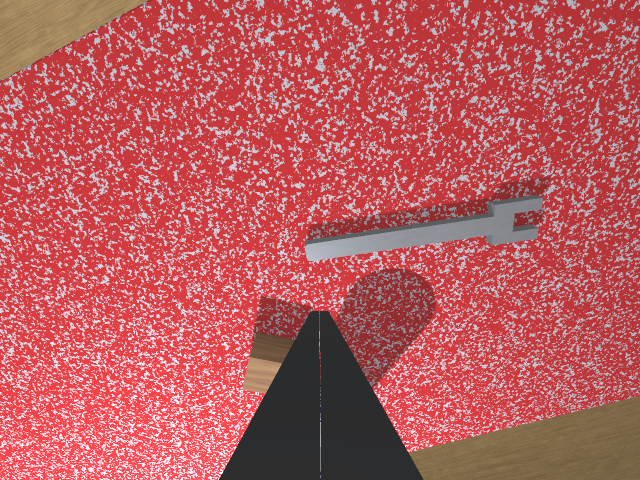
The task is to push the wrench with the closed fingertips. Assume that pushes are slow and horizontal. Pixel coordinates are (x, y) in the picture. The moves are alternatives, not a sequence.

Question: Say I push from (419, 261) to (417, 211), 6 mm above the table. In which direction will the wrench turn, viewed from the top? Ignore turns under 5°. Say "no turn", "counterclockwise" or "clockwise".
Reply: clockwise

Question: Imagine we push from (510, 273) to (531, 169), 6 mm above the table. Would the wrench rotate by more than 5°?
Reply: Yes.

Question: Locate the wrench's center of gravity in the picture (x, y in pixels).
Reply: (429, 232)

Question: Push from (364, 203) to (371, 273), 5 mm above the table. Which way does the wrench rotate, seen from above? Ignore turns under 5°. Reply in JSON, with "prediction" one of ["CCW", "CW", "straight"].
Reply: {"prediction": "CCW"}

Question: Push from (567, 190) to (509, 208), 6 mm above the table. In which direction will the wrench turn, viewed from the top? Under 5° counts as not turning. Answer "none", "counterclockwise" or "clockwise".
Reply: none

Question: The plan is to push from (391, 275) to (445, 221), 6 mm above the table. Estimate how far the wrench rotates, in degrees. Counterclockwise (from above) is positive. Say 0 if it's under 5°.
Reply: 0
